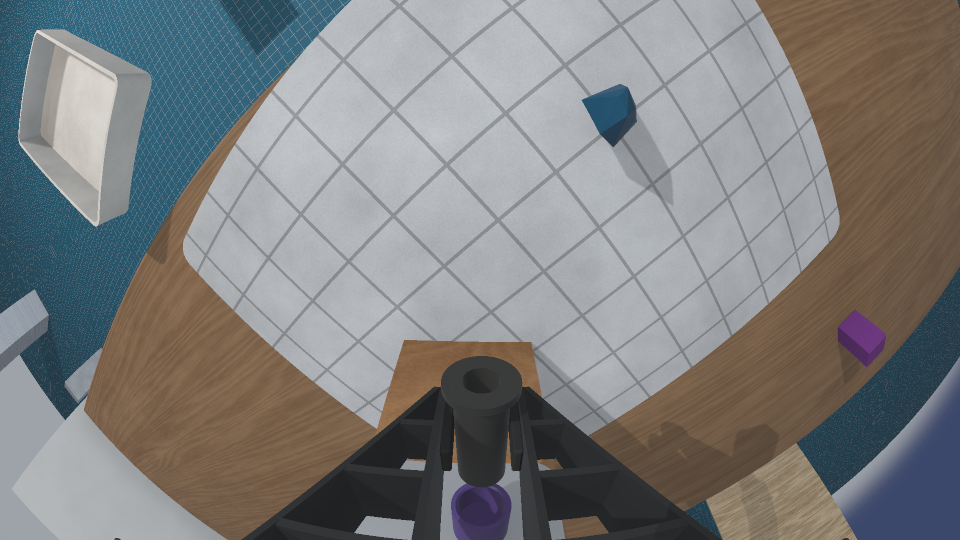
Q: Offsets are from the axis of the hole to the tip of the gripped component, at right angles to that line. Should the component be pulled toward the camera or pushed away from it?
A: pulled

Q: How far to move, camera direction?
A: 5.5 mm toward the camera.

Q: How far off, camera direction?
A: 5.5 mm too far from the camera.
